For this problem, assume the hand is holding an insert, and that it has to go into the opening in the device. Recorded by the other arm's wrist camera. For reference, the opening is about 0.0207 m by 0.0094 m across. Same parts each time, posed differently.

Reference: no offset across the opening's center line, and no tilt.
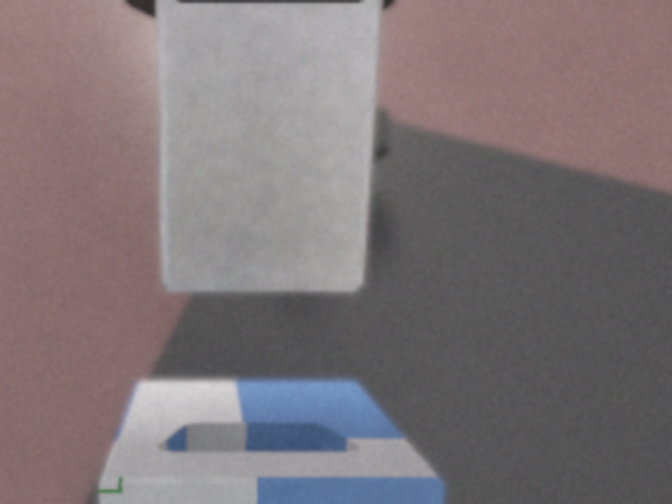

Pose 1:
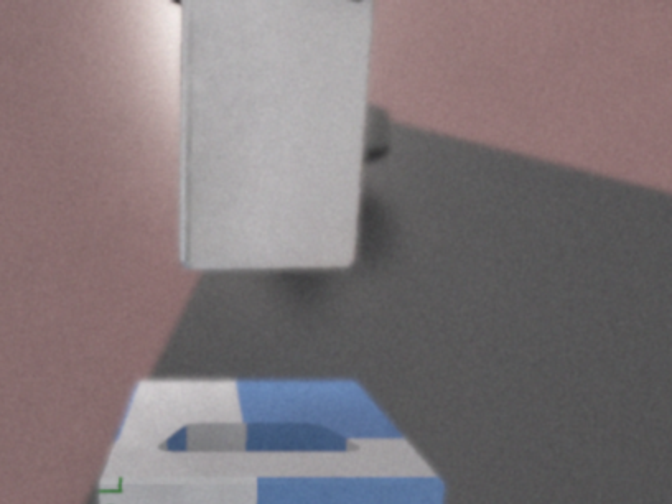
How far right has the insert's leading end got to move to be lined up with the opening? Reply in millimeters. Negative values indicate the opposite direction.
0

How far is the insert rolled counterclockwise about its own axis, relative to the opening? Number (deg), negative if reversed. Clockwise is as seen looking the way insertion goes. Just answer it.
+21.6

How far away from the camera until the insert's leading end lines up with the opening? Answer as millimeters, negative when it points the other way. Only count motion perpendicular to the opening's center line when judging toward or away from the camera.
-3

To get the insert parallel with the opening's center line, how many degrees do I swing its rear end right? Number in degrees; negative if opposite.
-1.0

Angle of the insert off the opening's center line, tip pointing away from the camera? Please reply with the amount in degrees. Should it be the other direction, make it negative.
-0.2

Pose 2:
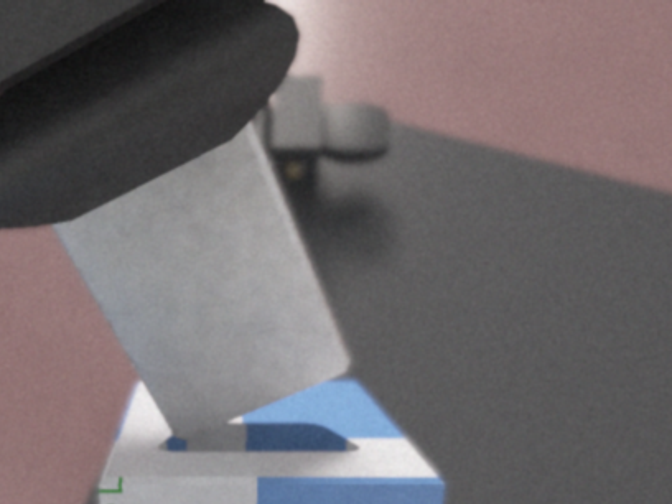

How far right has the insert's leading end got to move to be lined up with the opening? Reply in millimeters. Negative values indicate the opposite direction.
0

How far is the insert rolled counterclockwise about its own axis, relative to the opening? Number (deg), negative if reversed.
-1.9

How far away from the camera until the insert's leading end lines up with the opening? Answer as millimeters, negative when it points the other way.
0

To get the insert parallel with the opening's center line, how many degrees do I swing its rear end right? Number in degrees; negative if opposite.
+24.4

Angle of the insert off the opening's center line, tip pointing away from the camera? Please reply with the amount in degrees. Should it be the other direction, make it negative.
+14.8

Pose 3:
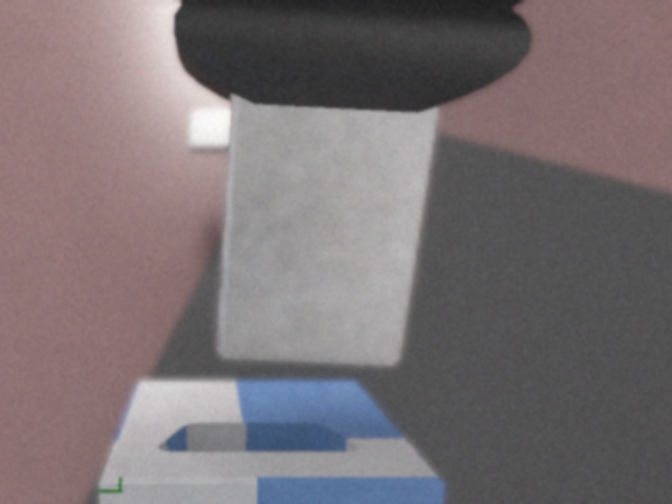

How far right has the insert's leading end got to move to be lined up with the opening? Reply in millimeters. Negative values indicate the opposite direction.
-5

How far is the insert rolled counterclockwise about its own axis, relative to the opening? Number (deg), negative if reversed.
+0.8

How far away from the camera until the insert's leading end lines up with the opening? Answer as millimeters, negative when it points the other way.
-5

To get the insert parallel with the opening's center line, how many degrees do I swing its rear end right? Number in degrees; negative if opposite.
-3.2

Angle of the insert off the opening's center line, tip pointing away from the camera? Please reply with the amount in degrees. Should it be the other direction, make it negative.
+3.6
